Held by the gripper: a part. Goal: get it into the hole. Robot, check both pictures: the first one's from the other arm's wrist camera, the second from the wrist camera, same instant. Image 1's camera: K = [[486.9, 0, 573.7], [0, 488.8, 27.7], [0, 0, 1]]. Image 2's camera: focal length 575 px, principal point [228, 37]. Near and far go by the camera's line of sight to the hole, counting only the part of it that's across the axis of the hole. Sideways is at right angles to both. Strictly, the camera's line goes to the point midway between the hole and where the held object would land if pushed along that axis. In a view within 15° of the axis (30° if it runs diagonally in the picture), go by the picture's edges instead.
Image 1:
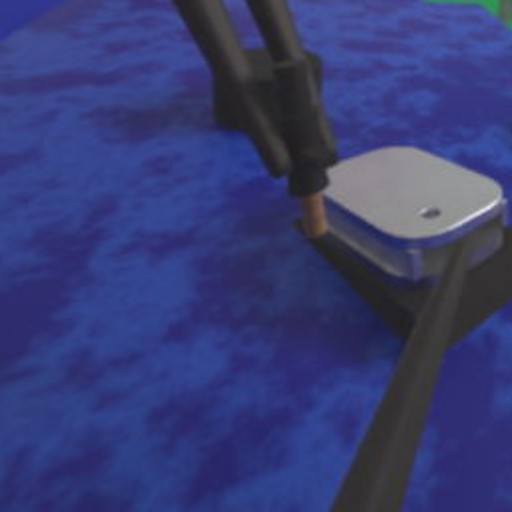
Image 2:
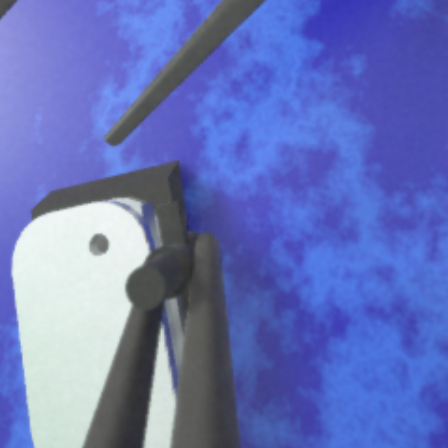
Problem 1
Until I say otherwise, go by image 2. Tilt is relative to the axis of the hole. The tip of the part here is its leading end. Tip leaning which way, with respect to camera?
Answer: Away from the camera.
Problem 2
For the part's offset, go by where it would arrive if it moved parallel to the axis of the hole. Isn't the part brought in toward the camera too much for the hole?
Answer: Yes
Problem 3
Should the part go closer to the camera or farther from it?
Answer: Farther
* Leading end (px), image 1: [316, 232]
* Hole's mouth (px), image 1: [430, 213]
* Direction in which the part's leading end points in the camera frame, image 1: [0.04, 0.98, 0.19]
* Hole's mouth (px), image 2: [98, 245]
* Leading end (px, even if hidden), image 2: [204, 244]
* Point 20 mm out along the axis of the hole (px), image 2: [59, 257]
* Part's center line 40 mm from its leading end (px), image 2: [154, 280]
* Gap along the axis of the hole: 7.2 mm
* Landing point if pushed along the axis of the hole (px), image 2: [212, 240]
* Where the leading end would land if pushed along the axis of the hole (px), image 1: [318, 257]
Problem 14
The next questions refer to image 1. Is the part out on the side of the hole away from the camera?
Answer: No
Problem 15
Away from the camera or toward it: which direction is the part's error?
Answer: Toward the camera.
